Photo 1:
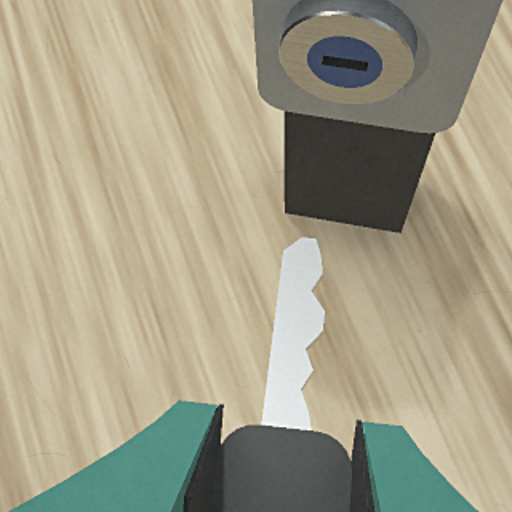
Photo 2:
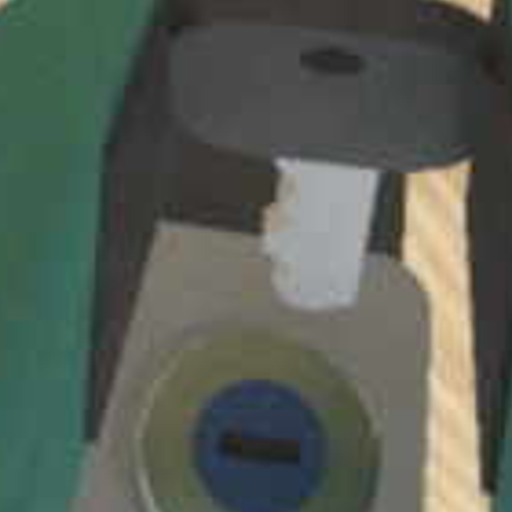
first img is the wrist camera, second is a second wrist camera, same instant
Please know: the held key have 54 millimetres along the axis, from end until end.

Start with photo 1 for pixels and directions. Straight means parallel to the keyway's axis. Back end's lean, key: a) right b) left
a
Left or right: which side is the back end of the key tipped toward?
Right
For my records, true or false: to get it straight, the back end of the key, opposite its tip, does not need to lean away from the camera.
False
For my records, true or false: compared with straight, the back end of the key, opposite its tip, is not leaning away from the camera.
True
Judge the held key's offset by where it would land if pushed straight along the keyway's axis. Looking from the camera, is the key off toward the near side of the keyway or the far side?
Far side
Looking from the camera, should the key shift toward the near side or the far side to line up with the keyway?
Near side
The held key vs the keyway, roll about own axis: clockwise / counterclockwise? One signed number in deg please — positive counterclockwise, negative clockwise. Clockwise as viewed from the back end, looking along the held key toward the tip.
-1
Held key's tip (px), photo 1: (308, 241)
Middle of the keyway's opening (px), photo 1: (344, 63)
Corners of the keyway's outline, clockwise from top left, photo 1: (322, 55), (368, 61), (366, 71), (321, 64)
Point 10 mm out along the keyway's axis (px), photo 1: (334, 109)
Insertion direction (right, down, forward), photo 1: [0.21, -0.94, 0.28]
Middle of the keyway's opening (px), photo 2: (259, 448)
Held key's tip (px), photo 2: (306, 295)
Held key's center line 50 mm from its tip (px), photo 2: (334, 35)
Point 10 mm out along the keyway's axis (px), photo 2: (271, 413)
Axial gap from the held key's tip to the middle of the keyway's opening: 36.1 mm
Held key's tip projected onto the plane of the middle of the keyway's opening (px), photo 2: (259, 440)
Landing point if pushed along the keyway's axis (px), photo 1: (345, 66)
